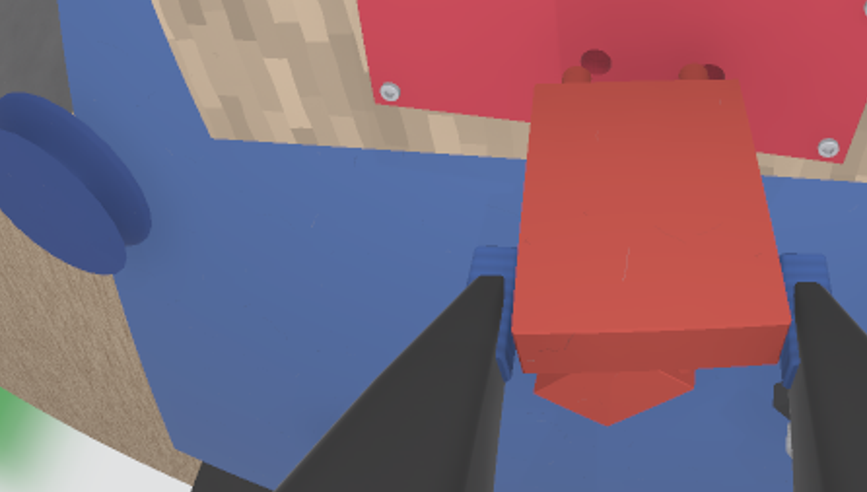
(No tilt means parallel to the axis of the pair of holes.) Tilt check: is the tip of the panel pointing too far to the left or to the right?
left
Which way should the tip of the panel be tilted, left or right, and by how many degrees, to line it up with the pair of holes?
Right, 8 degrees
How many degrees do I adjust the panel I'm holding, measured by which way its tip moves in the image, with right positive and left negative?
8°
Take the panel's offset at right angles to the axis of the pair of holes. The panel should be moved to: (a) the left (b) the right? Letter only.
b
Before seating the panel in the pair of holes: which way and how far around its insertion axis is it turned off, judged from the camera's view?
counterclockwise 5°
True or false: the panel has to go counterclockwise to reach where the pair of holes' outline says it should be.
False.
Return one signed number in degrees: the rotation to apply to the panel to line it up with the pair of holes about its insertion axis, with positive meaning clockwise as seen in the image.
5
